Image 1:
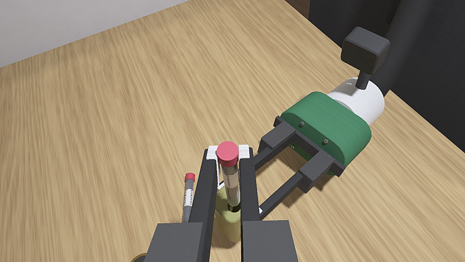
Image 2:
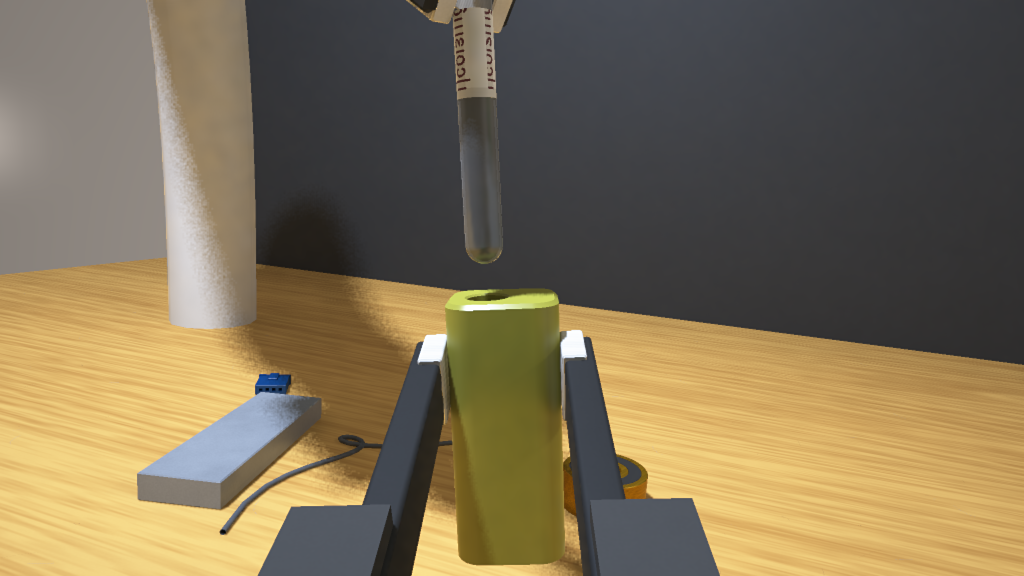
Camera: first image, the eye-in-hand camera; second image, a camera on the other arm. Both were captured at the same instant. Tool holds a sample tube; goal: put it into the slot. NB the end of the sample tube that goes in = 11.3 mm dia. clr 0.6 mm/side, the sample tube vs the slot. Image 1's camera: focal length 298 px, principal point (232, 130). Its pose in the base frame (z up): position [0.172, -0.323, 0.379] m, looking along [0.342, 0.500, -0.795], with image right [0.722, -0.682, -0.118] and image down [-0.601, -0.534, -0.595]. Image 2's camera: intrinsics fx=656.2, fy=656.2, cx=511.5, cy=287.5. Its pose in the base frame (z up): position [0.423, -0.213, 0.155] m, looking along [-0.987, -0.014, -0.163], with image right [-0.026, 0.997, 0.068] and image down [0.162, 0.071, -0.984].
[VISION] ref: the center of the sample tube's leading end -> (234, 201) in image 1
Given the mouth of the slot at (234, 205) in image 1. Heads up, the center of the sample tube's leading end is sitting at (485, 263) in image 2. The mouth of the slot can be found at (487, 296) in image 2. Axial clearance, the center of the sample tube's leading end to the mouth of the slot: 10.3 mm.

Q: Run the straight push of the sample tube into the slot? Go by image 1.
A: Yes. It's lined up and straight, so push it straight in.
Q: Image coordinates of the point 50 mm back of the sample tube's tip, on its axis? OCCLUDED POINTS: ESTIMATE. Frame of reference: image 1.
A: (231, 180)
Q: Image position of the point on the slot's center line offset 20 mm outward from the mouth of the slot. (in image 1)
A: (233, 197)
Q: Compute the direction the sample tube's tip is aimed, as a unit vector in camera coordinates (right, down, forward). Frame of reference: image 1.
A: [0.05, 0.53, 0.85]
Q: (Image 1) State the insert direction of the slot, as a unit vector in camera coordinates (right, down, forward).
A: [0.05, 0.54, 0.84]
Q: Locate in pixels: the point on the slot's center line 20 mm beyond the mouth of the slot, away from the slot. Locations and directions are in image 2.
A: (484, 231)
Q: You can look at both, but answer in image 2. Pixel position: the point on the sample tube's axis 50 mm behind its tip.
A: (476, 92)
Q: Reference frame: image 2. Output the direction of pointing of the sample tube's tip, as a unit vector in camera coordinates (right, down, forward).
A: [0.04, 0.99, 0.15]
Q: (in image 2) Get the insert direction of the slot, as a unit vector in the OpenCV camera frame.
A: [0.04, 0.99, 0.16]
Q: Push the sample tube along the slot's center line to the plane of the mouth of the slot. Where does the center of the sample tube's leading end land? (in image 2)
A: (486, 297)
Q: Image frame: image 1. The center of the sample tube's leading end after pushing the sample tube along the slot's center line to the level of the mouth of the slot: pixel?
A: (234, 205)
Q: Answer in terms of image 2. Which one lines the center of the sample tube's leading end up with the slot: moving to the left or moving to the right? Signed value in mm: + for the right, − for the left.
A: 0
